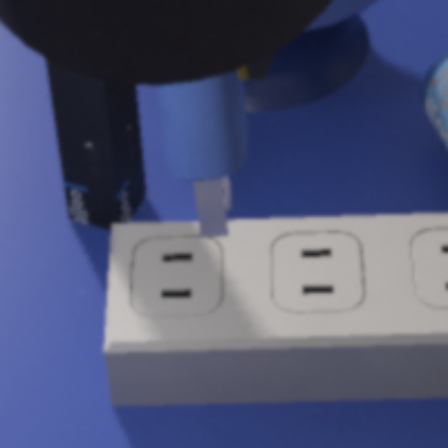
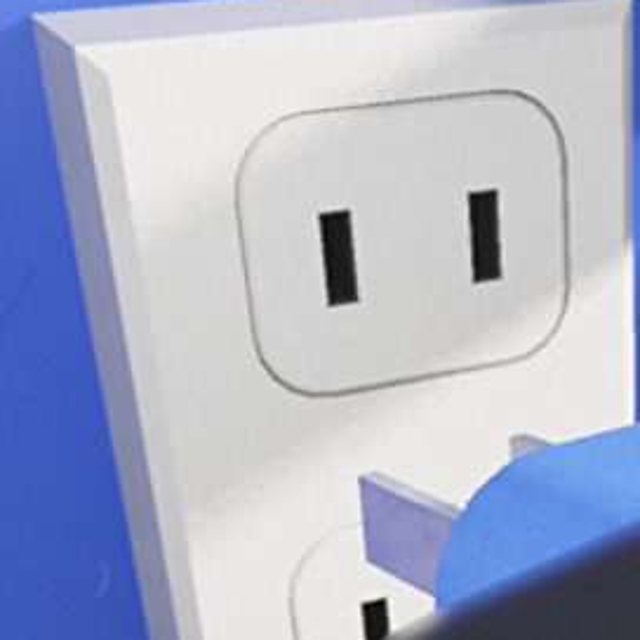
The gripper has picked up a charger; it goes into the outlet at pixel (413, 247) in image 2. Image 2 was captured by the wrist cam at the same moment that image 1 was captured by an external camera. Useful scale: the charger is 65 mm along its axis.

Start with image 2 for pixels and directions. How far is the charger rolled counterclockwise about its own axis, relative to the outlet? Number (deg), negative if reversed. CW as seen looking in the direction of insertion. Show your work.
Across its tip, its midline runs from [441, 451] to [446, 536]
Matched to the outlet, that would run from [439, 452] to [448, 535]
So it's rolled about 3° clockwise
Final answer: -3
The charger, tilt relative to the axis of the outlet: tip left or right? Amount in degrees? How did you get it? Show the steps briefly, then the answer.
Tip at [443, 494]
10 mm back along its center line: [528, 531]
If it were straight, that would be at [499, 549]
The difference has a component of 31.2 px right
At about 14.05 px/mm, that's 31.2 / 14.05 = 2.2 mm
Its tail end leans asin(2.2 / 10) = 13° that way, so its tip points left
Final answer: Left, 13°
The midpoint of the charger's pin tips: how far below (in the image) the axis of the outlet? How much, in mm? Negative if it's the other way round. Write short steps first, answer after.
Tip at [443, 494], outlet at [413, 247]
Gap along the axis ≈ 24.0 mm
Pushed straight in, it lands at [337, 390]
Its miss has a component of 131.2 px toward the bottom of the picture
Scale that way ≈ 11.99 px/mm
Offset = 131.2 / 11.99 = 10.9 mm
Final answer: 10.9
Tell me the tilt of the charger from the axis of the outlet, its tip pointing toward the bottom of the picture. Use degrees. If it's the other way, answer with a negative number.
4
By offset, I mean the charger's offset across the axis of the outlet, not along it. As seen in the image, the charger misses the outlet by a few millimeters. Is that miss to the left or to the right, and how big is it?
To the left, 7.3 mm
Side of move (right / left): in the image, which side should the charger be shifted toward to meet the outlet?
Right
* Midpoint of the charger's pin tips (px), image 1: [216, 222]
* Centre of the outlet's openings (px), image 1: [176, 275]
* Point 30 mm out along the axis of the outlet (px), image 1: [169, 182]
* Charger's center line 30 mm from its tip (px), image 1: [202, 103]
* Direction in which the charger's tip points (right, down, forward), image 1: [0.12, 0.79, 0.61]
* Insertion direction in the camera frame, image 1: [0.06, 0.63, 0.77]
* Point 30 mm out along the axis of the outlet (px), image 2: [573, 354]
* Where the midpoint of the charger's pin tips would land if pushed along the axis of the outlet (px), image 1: [220, 296]
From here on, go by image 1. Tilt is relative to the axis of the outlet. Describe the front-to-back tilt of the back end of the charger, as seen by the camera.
Leaning away from the camera
